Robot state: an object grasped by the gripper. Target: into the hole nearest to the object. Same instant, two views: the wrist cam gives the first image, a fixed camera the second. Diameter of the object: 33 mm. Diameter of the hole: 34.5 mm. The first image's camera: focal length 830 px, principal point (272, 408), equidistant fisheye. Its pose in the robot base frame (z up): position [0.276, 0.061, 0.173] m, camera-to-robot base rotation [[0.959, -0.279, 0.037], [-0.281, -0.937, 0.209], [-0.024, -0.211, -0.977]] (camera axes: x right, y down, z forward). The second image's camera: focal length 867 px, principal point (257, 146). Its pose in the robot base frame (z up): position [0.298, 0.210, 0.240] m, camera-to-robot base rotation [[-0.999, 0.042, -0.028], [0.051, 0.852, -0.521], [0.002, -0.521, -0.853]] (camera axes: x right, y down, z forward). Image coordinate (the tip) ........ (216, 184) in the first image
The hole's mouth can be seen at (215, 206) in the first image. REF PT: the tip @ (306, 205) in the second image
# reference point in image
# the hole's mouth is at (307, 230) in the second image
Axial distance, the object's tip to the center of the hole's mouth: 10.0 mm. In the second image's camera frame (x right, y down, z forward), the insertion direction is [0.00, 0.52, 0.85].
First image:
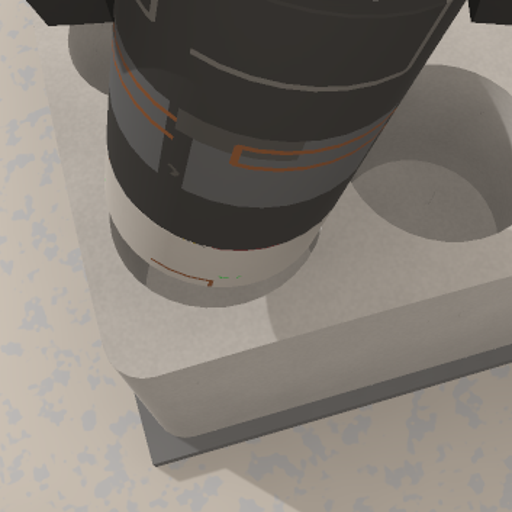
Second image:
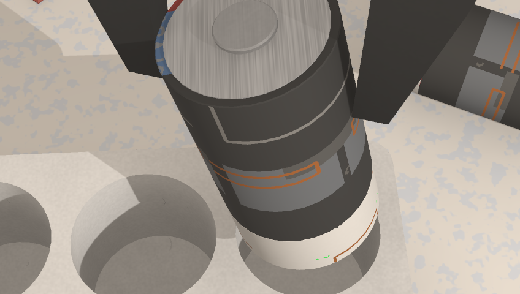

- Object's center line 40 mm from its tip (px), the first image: (271, 15)
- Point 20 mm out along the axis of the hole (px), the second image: (312, 189)
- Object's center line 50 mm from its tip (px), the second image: (259, 69)
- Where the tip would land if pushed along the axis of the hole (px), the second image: (304, 224)
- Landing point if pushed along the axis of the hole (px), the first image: (222, 213)
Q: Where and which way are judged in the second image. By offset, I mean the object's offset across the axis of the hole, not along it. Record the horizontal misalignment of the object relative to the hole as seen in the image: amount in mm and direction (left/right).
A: 0.9 mm left
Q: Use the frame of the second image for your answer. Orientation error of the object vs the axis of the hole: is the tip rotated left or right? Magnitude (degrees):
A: Right, 13 deg
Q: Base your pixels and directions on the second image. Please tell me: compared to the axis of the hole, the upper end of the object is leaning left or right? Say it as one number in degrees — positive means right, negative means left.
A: -13
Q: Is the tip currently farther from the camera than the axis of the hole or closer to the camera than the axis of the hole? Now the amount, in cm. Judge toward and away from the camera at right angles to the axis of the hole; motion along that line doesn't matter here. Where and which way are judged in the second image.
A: Farther, 0.14 cm
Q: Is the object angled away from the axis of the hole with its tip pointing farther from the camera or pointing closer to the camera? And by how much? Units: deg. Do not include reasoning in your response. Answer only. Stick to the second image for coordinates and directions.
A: Closer, 1 deg
